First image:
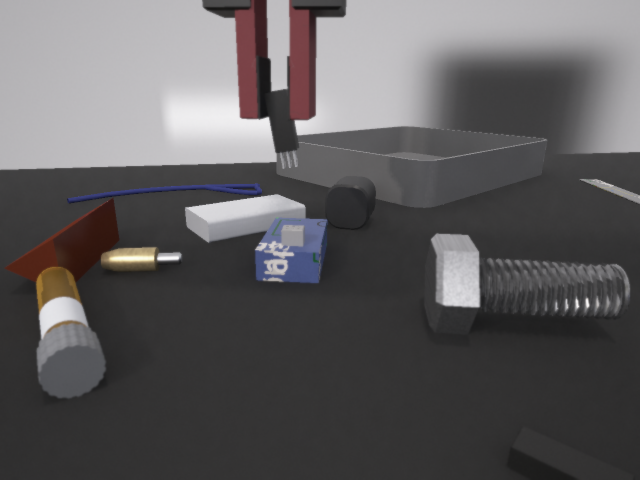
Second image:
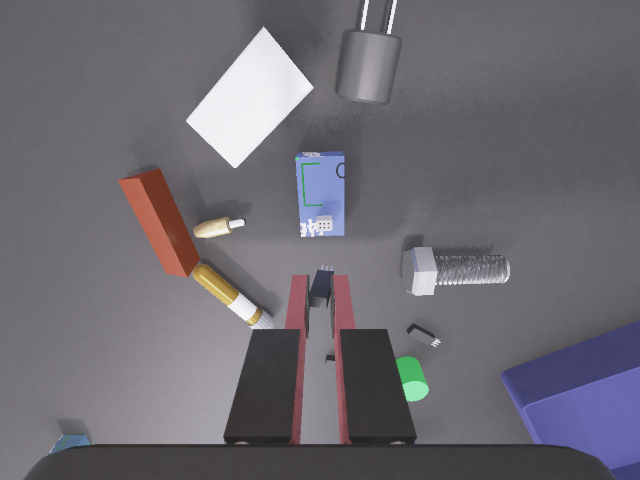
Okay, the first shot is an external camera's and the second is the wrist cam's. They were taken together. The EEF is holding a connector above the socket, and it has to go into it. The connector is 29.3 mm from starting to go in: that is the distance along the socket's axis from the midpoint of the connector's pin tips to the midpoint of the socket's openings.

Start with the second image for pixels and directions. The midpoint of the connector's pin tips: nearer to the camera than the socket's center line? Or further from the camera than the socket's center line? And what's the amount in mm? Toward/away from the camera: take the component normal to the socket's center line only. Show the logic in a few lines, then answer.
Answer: The second image: leading end at (327, 268), socket at (324, 225)
The first image: leading end at (290, 167), socket at (293, 227)
Let g be the gap along the axis, d the offset away from the second image's camera, and s the offset to the right in the second image
s ≈ 0.9 mm
In the second image it looks 22.9 mm out along the axis: 0.4 g + 0.92 d - 0.01 s = 22.9
In the first image it looks 24.2 mm out along the axis: 0.95 g - 0.3 d - 0.04 s = 24.2
Solving: g = 29.3 mm, d = 12.1 mm
=> 12.1 mm further
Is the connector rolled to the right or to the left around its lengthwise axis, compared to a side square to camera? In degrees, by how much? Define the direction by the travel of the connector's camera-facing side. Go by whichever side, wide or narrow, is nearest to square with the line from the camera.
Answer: 13 degrees left
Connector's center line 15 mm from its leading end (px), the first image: (283, 129)
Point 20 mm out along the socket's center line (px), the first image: (292, 183)
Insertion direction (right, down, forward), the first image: [-0.01, 0.94, 0.33]
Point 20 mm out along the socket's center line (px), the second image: (324, 240)
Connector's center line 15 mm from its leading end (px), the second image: (322, 284)
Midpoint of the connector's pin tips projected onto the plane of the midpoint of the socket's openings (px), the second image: (326, 243)
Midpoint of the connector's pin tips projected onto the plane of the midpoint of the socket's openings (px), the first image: (291, 236)
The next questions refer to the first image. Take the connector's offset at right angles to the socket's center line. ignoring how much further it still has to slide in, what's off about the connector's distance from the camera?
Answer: it's too close
